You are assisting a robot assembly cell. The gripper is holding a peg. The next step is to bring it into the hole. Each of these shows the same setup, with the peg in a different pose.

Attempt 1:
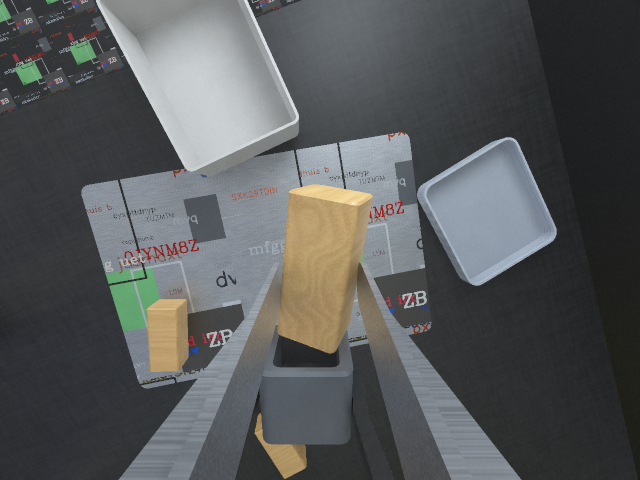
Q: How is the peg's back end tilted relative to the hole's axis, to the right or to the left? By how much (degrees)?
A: Right, 7 deg

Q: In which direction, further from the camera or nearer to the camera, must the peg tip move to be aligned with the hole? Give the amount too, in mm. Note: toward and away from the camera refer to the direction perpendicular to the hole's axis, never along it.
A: Nearer, 5.5 mm

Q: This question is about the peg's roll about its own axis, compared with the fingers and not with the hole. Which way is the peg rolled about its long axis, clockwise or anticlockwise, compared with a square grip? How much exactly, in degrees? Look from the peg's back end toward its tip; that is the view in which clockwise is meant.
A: Clockwise, 21 deg

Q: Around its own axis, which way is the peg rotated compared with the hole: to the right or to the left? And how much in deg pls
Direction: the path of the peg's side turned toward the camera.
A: Left, 21 deg

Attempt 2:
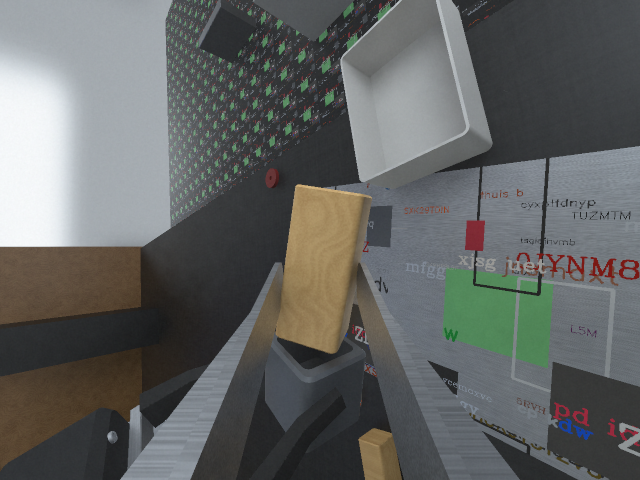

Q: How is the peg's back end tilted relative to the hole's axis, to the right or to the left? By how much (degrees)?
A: Right, 5 deg

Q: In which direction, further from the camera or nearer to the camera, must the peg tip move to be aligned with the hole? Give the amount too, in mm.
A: Further, 5.8 mm

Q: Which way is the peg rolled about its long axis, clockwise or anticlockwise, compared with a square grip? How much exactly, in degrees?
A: Clockwise, 17 deg

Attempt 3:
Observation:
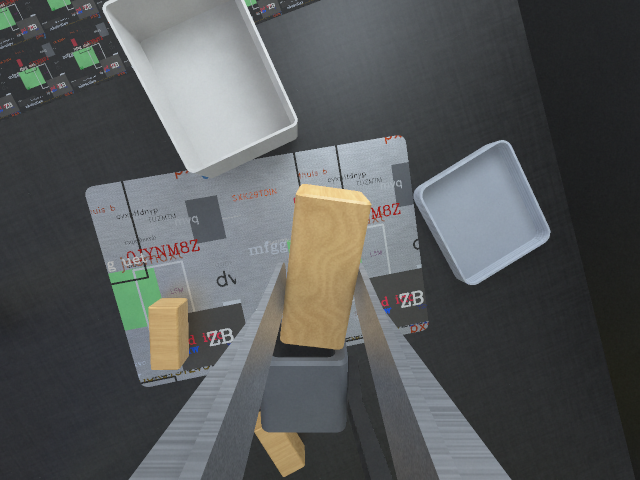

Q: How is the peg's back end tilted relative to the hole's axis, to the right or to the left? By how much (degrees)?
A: Right, 8 deg

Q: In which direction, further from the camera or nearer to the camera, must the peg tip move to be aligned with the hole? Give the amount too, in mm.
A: Further, 1.3 mm

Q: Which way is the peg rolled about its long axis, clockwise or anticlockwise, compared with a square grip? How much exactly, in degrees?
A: 0 deg

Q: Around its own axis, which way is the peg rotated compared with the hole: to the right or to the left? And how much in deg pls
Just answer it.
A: 0 deg
